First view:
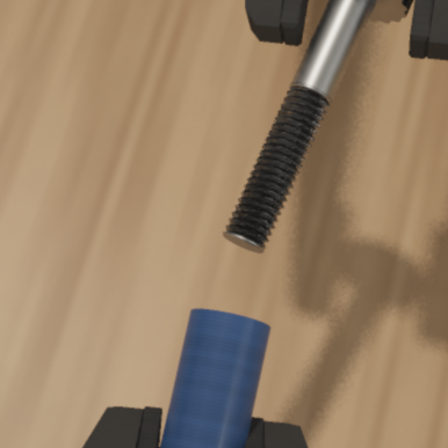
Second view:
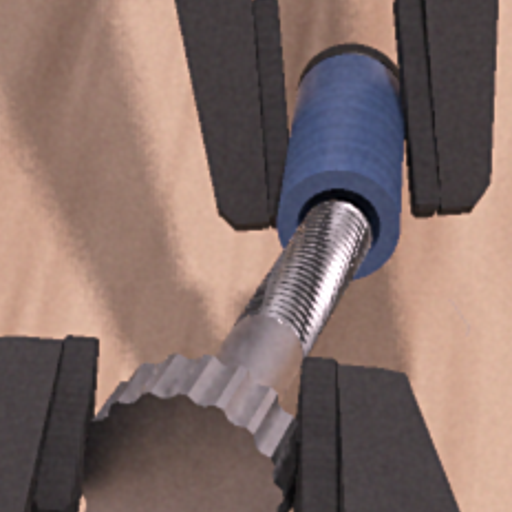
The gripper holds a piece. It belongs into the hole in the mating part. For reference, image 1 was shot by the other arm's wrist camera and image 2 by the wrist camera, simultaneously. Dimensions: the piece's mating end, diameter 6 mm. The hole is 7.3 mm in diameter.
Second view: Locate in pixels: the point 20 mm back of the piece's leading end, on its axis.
(270, 341)
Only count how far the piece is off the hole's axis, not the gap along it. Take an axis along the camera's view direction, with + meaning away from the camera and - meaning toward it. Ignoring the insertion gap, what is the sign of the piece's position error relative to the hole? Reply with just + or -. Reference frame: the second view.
-
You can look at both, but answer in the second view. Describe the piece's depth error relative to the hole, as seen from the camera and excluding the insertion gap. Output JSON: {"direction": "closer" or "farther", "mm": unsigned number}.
{"direction": "closer", "mm": 4.0}
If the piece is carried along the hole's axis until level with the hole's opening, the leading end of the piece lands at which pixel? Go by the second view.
(342, 184)
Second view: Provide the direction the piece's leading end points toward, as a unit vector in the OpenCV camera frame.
[0.26, -0.41, 0.87]
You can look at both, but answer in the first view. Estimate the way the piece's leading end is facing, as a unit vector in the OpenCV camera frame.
[-0.41, 0.91, -0.10]
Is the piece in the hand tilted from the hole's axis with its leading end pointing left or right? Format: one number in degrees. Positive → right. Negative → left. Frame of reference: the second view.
12.1
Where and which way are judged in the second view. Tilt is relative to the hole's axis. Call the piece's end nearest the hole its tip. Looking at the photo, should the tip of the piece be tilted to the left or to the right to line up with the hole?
To the left.
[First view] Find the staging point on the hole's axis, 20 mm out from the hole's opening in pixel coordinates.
(262, 173)
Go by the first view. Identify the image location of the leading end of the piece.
(242, 244)
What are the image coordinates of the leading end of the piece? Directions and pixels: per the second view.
(337, 232)
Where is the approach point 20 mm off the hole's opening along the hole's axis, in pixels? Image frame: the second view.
(327, 339)
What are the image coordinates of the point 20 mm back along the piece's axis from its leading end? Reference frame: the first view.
(305, 104)
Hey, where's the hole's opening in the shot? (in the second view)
(338, 226)
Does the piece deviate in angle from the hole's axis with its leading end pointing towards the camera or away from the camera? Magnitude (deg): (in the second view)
0.8° away
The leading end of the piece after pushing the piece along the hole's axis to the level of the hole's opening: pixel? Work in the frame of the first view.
(227, 313)
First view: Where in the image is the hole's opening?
(230, 319)
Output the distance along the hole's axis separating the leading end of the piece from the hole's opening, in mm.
9.2
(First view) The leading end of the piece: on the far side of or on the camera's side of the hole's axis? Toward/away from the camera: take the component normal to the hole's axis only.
camera's side
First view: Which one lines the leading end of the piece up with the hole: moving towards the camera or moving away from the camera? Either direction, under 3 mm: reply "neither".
away
